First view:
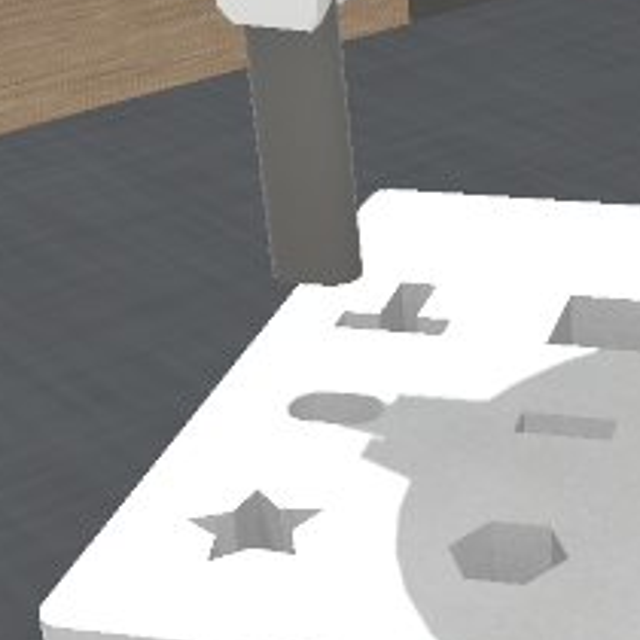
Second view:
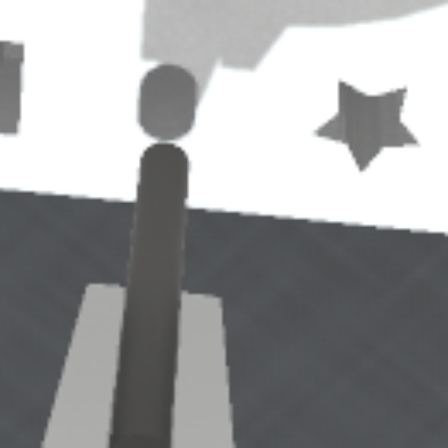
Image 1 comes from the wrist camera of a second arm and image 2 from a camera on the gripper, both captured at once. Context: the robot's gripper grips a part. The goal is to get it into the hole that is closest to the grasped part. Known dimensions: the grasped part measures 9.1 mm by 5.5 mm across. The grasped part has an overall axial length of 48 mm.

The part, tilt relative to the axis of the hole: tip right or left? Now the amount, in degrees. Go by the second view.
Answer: 0°
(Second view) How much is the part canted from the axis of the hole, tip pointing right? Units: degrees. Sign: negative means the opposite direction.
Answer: 0
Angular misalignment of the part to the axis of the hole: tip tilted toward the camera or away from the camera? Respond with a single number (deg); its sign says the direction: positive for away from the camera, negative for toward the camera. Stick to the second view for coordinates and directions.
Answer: 0
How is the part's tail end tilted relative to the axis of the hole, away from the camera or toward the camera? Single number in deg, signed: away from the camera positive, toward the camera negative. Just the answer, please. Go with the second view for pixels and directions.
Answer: 0
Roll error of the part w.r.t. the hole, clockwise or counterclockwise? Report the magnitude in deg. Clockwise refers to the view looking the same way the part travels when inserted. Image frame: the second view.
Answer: 0°
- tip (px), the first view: (318, 272)
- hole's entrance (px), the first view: (336, 405)
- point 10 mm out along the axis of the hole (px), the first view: (327, 318)
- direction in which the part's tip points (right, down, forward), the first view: [0.02, 0.85, 0.53]
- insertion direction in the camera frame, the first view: [0.02, 0.85, 0.53]
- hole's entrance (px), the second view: (167, 104)
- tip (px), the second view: (163, 177)
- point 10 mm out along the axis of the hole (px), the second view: (163, 149)
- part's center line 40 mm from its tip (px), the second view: (142, 413)
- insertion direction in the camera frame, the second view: [0.07, -0.36, 0.93]
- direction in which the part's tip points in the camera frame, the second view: [0.07, -0.36, 0.93]
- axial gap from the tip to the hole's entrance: 15 mm
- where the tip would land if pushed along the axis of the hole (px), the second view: (169, 107)
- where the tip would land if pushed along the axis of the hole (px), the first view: (332, 406)
